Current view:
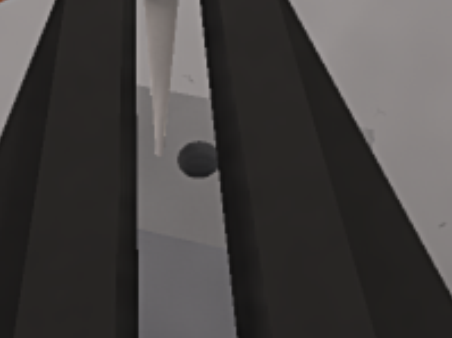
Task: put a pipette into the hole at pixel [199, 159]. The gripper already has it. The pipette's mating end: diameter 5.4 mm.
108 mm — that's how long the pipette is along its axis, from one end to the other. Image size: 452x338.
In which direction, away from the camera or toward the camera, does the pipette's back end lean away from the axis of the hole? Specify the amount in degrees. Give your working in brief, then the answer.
If it were straight, the pipette would be seen about 40° from end-on
It's seen about 44° from end-on
Its back end leans 44 - 40 = 4° away from the camera, so its tip points toward the camera
Answer: 4° away
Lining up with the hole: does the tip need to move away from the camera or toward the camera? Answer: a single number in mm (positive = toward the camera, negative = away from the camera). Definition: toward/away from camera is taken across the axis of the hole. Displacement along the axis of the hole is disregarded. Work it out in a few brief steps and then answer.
Tip at (159, 153), hole at (199, 159)
Gap along the axis ≈ 13.7 mm
Pushed straight in, it lands at (163, 216)
Its miss has a component of 55.0 px toward the camera
Scale that way ≈ 5.54 px/mm
Offset = 55.0 / 5.54 = 9.9 mm
Answer: -9.9
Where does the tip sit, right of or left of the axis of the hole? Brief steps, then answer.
Tip at (159, 153), hole at (199, 159)
Gap along the axis ≈ 13.7 mm
Pushed straight in, it lands at (163, 216)
Its miss has a component of 38.1 px left
Scale that way ≈ 6.33 px/mm
Offset = 38.1 / 6.33 = 6.0 mm
Answer: Left
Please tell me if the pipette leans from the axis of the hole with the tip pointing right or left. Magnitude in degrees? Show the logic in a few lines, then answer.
Tip at (159, 153)
20 mm back along its center line: (160, 43)
If it were straight, that would be at (154, 51)
The difference has a component of 6.9 px right
At about 7.2 px/mm, that's 6.9 / 7.2 = 1.0 mm
Its back end leans asin(1.0 / 20) = 3° that way, so its tip points left
Answer: 3° left
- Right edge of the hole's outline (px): (220, 157)
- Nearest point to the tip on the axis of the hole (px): (197, 97)
